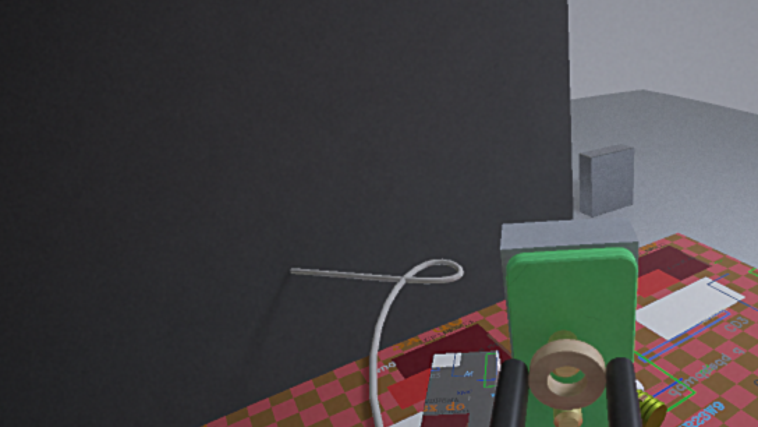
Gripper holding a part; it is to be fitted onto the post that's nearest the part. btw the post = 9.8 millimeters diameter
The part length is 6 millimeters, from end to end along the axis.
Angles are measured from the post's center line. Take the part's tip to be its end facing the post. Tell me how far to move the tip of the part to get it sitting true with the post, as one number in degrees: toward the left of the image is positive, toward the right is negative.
5°

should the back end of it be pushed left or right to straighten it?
right

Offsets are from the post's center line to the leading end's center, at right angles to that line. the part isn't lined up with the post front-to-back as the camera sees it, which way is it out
forward, toward the camera

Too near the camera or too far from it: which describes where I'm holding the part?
Too near the camera.

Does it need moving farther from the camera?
Yes.
